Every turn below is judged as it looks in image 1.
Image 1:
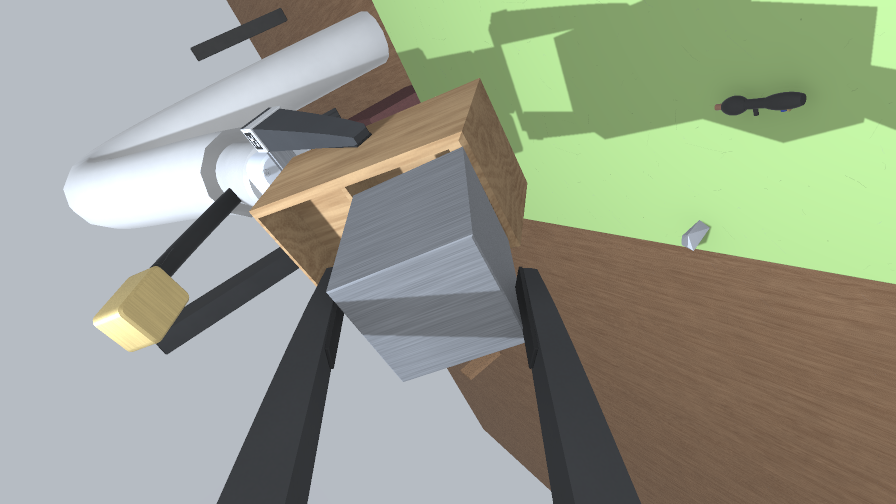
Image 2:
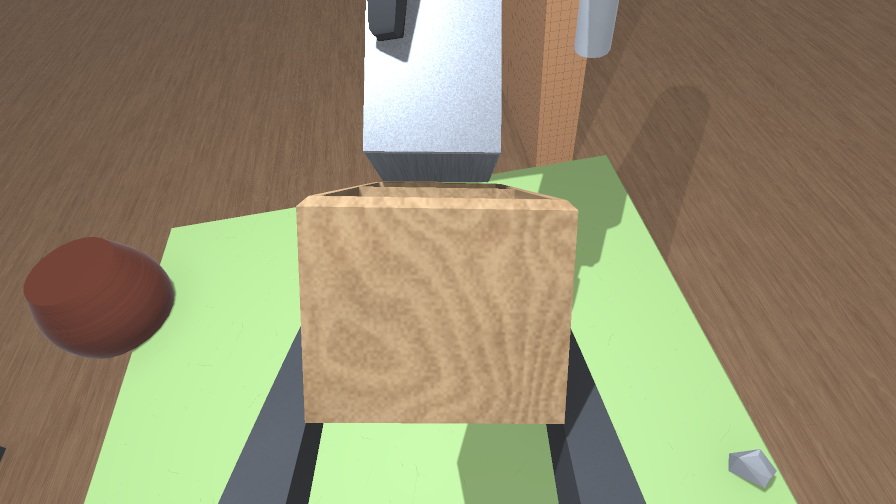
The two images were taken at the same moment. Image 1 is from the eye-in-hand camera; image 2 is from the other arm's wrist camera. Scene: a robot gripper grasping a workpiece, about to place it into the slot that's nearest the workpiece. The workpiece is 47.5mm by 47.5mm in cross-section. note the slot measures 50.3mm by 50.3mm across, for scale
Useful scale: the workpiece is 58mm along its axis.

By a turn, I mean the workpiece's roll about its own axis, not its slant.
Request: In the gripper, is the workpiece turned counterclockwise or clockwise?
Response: Counterclockwise
